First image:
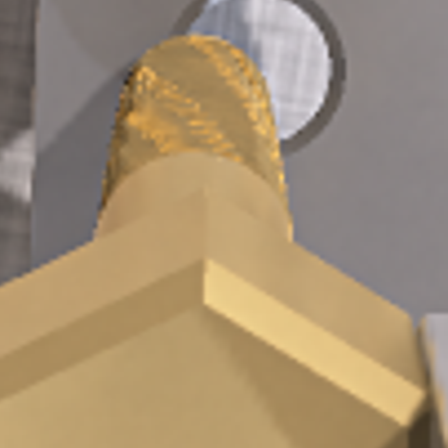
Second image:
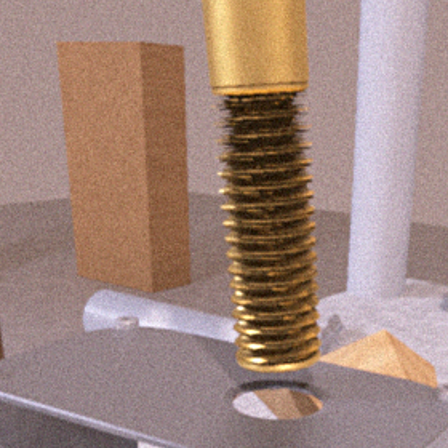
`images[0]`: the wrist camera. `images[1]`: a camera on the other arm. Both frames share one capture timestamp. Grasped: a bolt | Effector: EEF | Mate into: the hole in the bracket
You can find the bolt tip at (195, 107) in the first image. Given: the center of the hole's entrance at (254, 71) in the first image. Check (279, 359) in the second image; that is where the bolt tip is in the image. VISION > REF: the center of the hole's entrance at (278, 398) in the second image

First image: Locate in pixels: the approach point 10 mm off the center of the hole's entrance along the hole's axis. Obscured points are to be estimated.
(253, 82)
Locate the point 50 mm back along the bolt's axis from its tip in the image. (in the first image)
(194, 230)
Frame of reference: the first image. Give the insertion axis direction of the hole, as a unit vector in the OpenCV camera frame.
[0.01, -0.26, 0.97]
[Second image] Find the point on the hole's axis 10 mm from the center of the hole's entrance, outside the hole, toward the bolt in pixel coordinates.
(279, 355)
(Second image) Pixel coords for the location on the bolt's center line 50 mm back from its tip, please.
(262, 120)
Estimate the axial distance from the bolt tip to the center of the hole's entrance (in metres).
0.0062 m
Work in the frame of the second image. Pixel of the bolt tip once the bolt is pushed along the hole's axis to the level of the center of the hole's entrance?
(278, 385)
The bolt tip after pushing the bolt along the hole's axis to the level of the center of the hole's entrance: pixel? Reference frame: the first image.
(197, 99)
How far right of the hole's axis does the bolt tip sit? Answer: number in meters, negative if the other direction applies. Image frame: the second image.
0.0001
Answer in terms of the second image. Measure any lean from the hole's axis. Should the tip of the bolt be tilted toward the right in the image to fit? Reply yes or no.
no
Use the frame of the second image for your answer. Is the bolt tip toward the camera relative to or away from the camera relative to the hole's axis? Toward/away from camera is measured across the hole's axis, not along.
away
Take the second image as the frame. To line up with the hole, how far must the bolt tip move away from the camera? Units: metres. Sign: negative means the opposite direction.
-0.0084
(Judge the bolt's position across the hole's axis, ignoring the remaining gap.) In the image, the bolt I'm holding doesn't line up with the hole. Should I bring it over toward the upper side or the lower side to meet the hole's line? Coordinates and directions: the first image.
upper
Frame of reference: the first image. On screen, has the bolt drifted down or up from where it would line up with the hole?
Down
